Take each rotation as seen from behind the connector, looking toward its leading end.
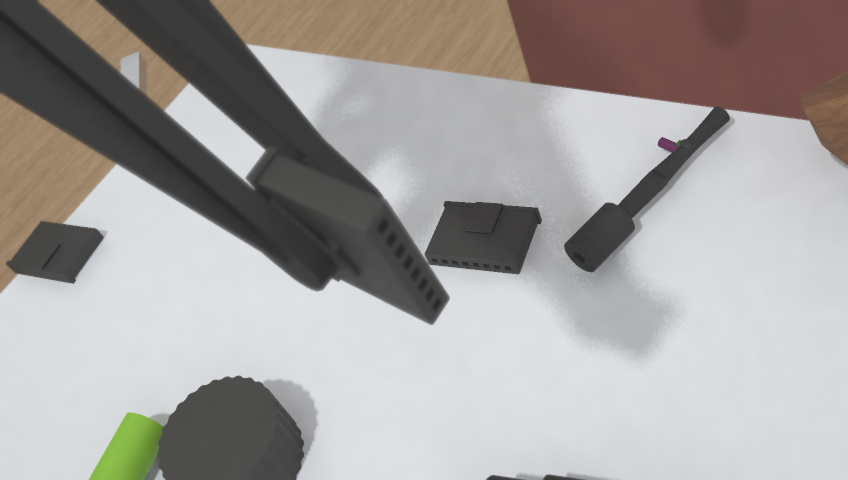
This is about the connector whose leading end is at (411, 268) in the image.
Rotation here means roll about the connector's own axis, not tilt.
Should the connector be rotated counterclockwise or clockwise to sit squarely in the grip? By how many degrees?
counterclockwise, 6°
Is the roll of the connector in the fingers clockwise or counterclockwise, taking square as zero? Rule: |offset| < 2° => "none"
clockwise
